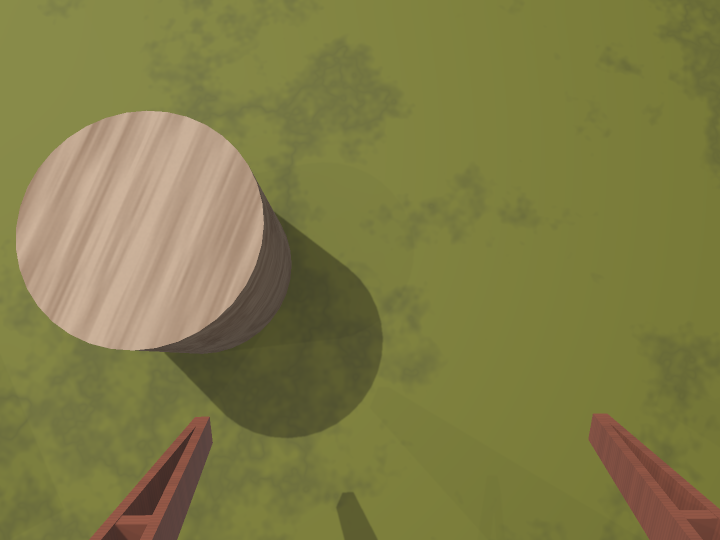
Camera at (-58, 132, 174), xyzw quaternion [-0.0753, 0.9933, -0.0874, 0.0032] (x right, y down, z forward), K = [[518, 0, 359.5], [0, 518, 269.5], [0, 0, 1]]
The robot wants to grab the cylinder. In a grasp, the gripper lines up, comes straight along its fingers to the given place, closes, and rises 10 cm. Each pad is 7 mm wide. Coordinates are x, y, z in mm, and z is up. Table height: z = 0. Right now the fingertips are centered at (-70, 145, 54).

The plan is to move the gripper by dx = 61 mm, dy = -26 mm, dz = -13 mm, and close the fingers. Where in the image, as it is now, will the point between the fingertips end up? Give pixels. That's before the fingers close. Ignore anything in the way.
(177, 283)

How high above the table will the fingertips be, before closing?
41 mm

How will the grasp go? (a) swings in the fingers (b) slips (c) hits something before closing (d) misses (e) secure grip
e

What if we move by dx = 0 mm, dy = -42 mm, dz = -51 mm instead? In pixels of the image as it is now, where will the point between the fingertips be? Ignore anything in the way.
(405, 280)
